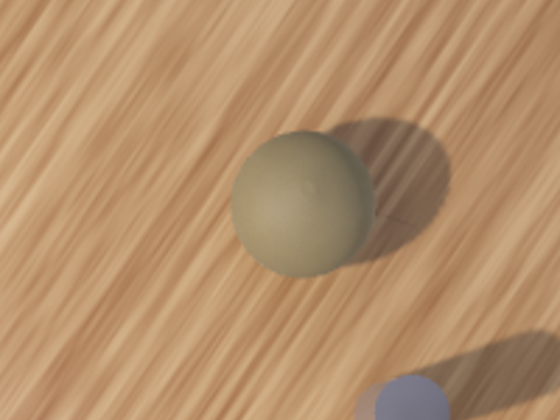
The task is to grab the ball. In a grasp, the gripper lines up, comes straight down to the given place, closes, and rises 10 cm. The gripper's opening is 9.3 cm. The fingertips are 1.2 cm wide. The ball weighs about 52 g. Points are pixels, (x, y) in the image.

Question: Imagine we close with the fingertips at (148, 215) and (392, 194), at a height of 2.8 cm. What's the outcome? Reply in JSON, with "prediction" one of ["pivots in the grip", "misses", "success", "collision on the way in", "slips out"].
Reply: {"prediction": "success"}
